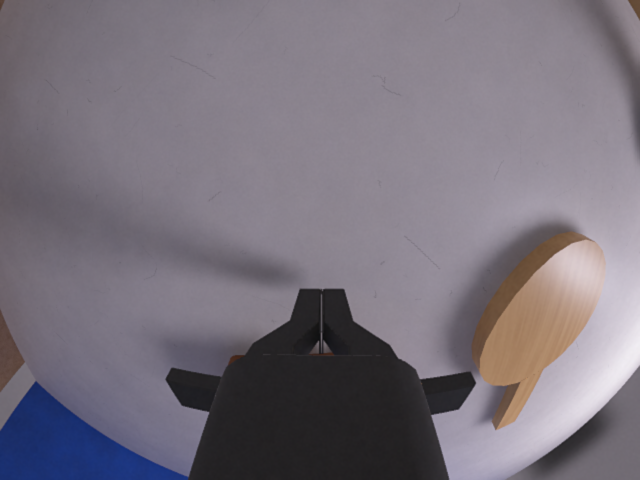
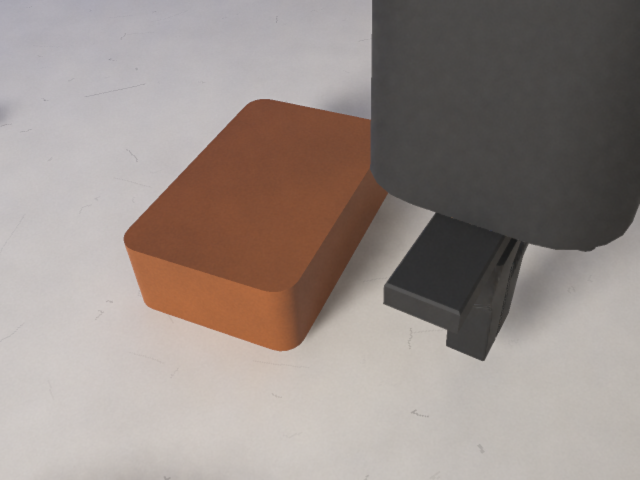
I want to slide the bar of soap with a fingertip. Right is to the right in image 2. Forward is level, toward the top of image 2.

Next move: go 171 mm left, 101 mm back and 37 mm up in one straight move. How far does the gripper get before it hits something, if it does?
All the way
